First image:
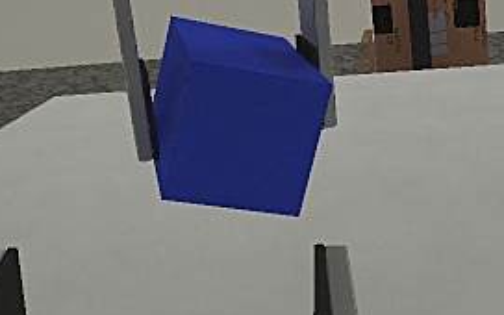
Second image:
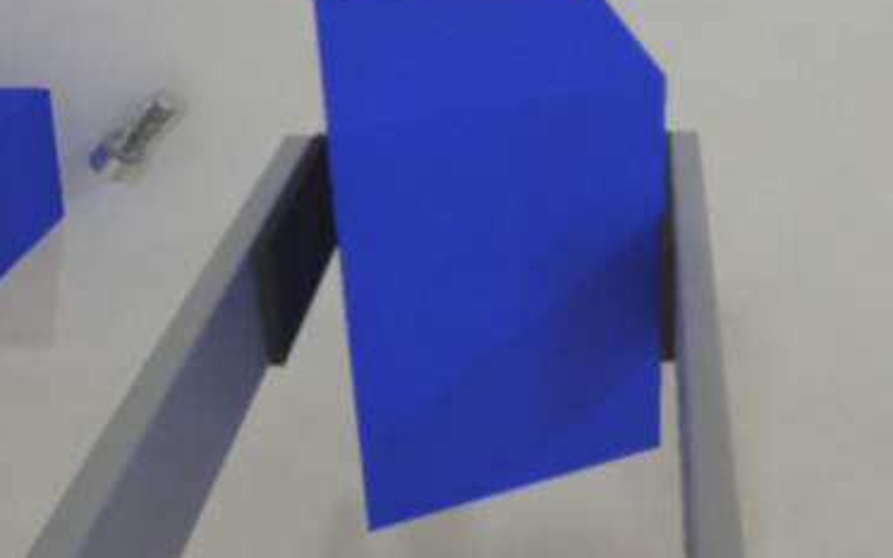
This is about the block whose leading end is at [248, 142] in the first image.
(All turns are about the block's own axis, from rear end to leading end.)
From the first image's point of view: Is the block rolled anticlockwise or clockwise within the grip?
clockwise
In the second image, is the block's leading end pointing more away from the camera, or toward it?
away
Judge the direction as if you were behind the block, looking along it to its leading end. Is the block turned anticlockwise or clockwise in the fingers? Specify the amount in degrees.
19° anticlockwise
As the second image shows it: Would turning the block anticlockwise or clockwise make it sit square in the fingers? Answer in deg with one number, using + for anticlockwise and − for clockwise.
-19
